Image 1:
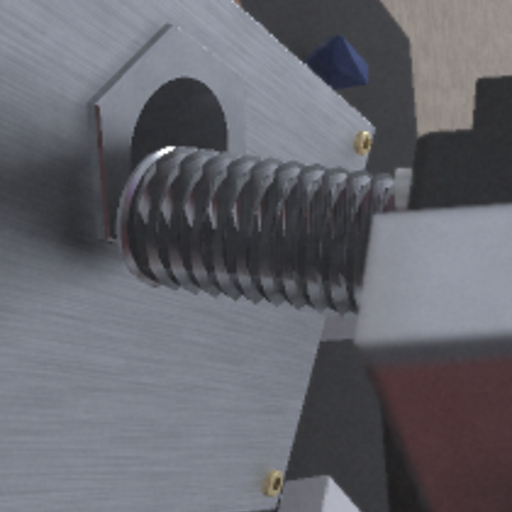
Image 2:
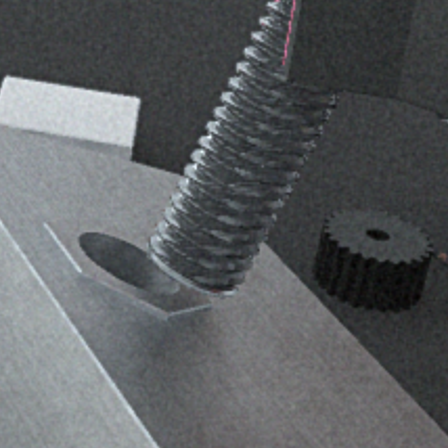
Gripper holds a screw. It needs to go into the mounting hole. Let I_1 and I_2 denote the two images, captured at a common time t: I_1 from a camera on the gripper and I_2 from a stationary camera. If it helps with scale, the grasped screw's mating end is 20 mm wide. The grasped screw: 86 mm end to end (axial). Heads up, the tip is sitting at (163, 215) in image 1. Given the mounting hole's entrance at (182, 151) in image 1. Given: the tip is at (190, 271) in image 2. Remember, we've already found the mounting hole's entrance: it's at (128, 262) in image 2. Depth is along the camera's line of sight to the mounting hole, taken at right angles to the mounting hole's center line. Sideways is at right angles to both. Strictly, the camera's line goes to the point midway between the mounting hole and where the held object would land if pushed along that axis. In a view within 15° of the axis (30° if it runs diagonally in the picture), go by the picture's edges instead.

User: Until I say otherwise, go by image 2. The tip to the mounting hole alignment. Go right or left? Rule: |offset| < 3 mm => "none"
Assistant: left

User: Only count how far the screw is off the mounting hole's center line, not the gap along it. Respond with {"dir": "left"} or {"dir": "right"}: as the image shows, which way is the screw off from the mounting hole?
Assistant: {"dir": "right"}

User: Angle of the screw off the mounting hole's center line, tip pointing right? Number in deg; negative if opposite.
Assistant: 1
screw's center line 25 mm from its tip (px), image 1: (331, 241)
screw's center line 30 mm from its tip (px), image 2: (259, 137)
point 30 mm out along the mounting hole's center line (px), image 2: (198, 129)
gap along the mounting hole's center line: 3.4 mm
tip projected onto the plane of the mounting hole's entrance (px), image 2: (182, 285)
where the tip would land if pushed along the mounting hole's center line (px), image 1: (141, 212)

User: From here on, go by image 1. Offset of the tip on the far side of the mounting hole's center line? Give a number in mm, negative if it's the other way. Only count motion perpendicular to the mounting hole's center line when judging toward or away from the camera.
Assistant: -6.3

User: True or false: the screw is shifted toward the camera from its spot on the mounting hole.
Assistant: True
